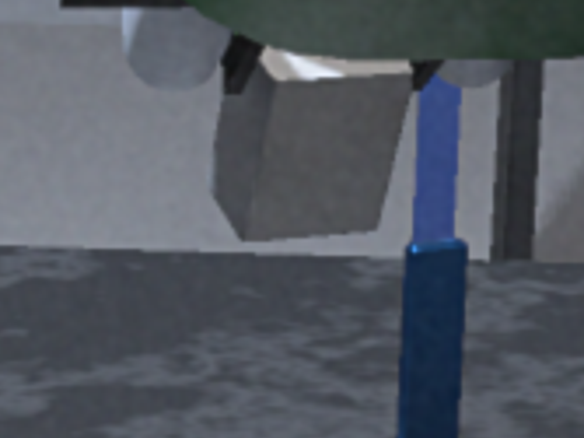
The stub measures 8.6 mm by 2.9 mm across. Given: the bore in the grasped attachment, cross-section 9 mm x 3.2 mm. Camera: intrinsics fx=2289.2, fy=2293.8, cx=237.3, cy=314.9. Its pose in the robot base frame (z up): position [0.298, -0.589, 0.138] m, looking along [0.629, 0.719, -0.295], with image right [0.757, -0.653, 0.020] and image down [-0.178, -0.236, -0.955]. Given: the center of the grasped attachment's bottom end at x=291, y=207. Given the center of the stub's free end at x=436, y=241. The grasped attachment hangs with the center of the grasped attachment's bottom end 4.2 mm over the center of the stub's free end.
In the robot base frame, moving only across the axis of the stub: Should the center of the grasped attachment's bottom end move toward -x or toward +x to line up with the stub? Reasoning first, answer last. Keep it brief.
Move to the right ≈ 18.9 mm, along [0.71, -0.70, 0.00]
Move further from the camera ≈ 1.7 mm, along [0.70, 0.71, 0.00]
x: 18.9 × 0.71 + 1.7 × 0.7 = 14.6 mm
So: +x
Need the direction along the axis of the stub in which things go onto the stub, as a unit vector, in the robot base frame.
[0.00, 0.00, -1.00]
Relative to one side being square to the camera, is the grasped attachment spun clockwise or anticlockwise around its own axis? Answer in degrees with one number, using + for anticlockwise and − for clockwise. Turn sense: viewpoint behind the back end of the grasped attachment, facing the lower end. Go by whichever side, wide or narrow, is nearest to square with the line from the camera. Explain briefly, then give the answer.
Across its lower end, its midline runs from x=221, y=213 to x=358, y=201
Square to the camera, that would run from x=217, y=191 to x=364, y=223
So it's rolled about 29° anticlockwise
So: 29
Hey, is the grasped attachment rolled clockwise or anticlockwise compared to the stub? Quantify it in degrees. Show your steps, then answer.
Across its lower end, its midline runs from x=221, y=213 to x=358, y=201
Matched to the stub, that would run from x=222, y=214 to x=358, y=201
So it's rolled about 1° clockwise
So: 1 degree clockwise
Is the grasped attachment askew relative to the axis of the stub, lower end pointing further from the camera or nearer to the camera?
Further
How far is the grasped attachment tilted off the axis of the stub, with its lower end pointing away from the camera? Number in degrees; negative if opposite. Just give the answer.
19
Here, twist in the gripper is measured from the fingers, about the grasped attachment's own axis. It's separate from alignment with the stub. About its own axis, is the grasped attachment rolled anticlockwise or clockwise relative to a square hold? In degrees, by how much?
13 degrees anticlockwise
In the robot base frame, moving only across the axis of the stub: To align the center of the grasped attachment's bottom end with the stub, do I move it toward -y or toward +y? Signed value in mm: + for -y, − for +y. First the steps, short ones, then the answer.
Move to the right ≈ 18.9 mm, along [0.71, -0.70, 0.00]
Move further from the camera ≈ 1.7 mm, along [0.70, 0.71, 0.00]
y: 18.9 × -0.7 + 1.7 × 0.71 = -12.0 mm
So: 12.0
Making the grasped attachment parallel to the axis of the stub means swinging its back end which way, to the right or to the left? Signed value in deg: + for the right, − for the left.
-10
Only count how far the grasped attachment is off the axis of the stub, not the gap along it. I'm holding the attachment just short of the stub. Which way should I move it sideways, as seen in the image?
Right.
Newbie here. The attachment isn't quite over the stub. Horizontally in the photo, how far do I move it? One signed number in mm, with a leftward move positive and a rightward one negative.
-18.9 mm
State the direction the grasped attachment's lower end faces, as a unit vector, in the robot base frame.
[0.11, 0.35, -0.93]
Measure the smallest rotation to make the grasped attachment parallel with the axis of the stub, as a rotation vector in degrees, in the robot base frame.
[-20, 6, 0]
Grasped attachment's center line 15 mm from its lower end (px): x=312, y=109
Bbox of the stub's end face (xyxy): [411, 237, 462, 244]
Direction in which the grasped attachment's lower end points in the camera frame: [-0.16, 0.79, 0.59]
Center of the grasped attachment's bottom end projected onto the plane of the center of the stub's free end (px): x=290, y=239
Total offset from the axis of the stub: 19.0 mm
